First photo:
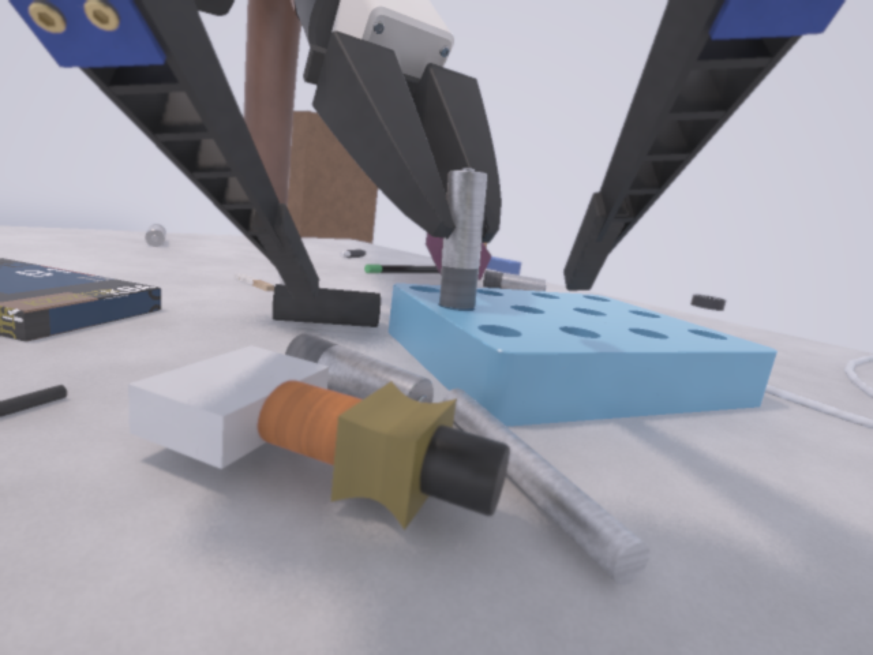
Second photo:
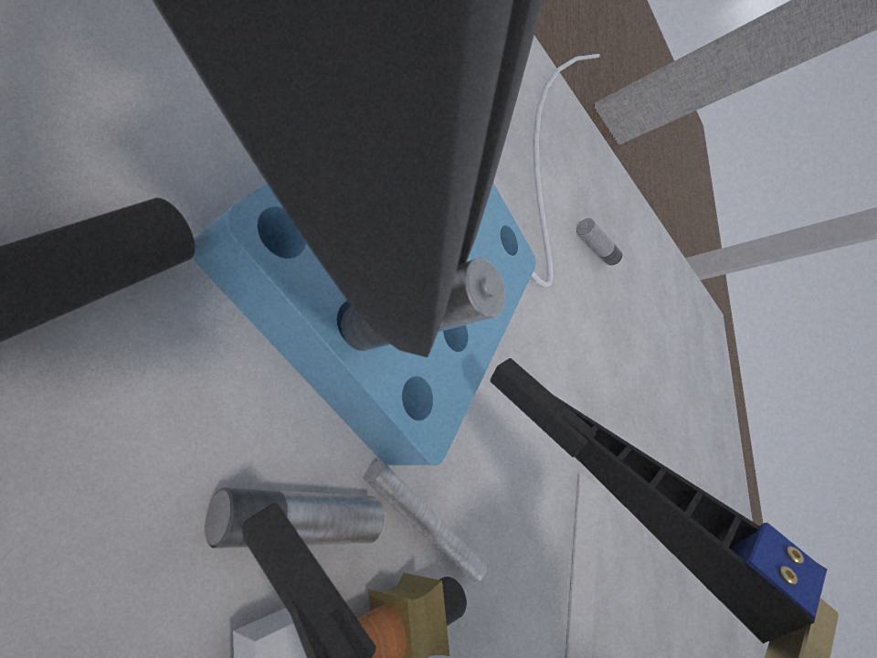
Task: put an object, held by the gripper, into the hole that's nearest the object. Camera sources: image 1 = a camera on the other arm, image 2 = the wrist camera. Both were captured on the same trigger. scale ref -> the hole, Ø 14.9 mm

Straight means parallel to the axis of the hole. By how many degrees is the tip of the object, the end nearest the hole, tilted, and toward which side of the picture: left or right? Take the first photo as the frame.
3° to the right
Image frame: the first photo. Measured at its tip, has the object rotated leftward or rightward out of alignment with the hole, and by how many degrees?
Rightward, 3°
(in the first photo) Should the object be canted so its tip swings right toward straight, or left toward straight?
Left
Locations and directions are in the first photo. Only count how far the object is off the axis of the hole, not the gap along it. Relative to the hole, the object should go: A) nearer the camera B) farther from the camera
B
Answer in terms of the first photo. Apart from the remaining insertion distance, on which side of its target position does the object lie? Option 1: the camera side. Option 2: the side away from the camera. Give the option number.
1
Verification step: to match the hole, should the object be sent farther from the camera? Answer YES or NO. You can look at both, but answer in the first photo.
YES
